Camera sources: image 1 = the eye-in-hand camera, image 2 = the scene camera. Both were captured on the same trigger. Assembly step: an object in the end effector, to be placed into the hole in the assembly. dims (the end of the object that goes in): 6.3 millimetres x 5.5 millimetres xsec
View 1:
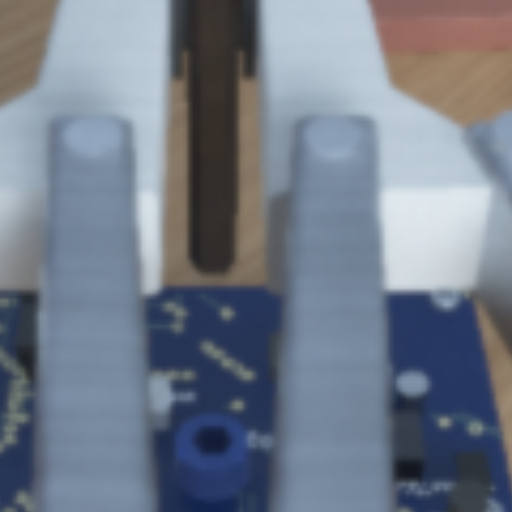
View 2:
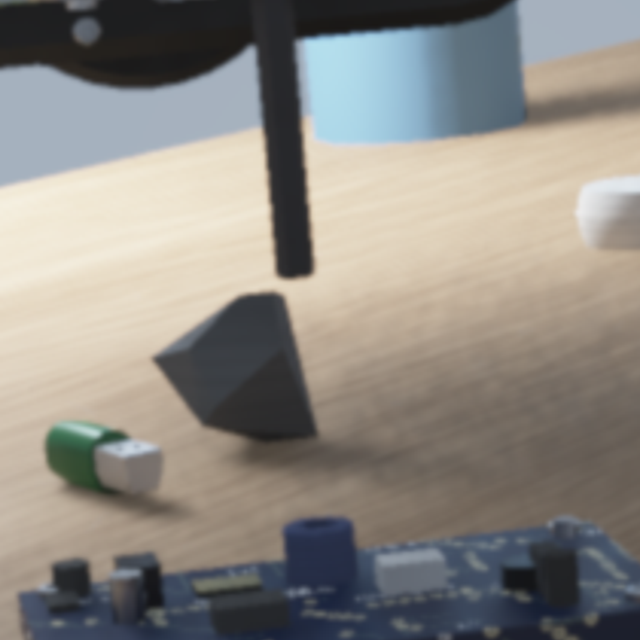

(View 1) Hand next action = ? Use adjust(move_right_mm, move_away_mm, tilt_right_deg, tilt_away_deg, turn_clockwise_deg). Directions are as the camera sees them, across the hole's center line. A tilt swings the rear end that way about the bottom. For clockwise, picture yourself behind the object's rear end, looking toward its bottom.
adjust(0.0, 0.0, 0, 0, 0)
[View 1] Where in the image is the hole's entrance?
(212, 439)
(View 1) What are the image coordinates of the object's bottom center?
(212, 262)
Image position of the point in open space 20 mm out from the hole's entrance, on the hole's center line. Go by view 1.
(212, 355)
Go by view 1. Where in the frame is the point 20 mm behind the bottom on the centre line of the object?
(213, 147)
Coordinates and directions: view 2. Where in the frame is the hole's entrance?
(317, 523)
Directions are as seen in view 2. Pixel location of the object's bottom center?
(295, 277)
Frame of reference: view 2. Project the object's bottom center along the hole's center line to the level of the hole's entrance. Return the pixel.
(317, 523)
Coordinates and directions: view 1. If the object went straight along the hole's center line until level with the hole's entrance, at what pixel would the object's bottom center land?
(212, 439)
